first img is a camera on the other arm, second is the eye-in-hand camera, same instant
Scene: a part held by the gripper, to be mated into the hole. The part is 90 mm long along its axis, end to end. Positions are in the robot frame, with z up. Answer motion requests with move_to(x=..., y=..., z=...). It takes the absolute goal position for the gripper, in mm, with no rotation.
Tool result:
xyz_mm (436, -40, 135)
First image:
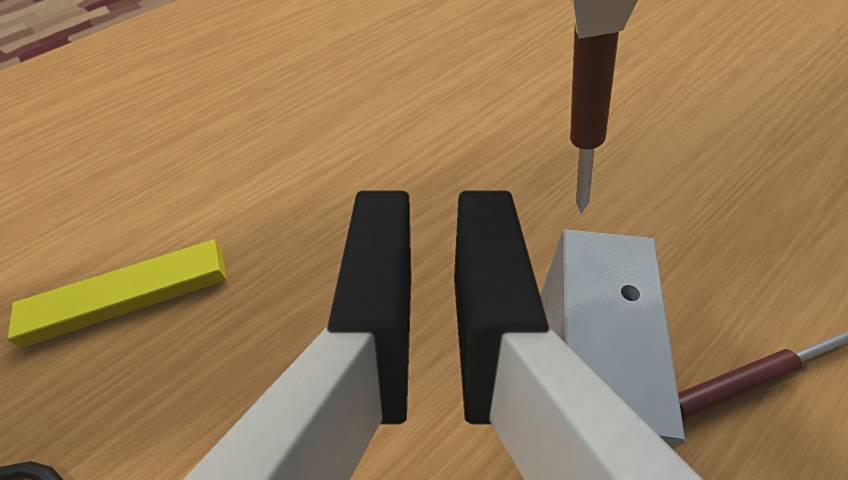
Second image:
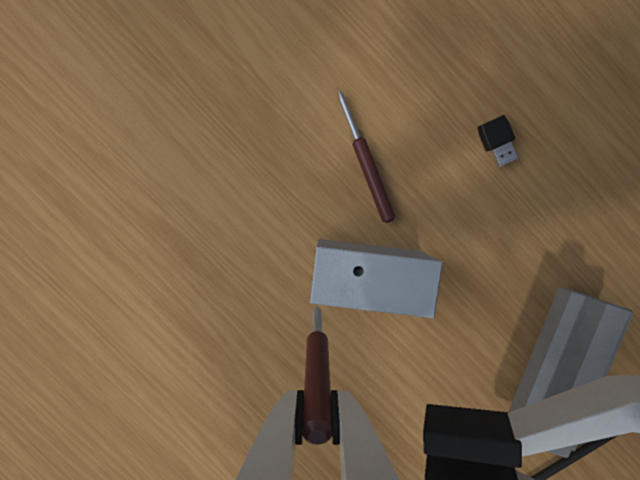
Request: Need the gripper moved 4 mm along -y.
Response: move_to(x=436, y=-44, z=135)

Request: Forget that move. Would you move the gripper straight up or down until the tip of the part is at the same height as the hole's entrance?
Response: move_to(x=436, y=-40, z=121)
